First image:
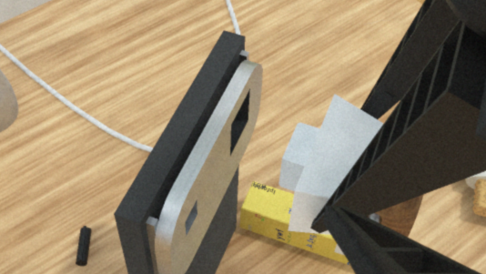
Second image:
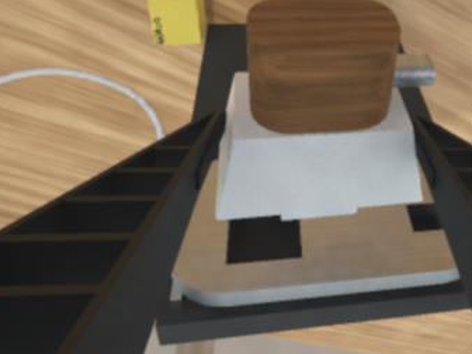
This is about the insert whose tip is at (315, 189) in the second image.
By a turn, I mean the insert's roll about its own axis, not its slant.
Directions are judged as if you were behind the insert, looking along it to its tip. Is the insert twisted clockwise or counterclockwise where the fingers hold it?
counterclockwise

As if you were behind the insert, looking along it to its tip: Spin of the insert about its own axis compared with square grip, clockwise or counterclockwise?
counterclockwise

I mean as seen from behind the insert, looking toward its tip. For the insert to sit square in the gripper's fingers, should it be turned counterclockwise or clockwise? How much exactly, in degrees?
6° clockwise

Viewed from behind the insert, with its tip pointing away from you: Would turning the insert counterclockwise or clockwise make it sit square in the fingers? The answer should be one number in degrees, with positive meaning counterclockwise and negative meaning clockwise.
-6
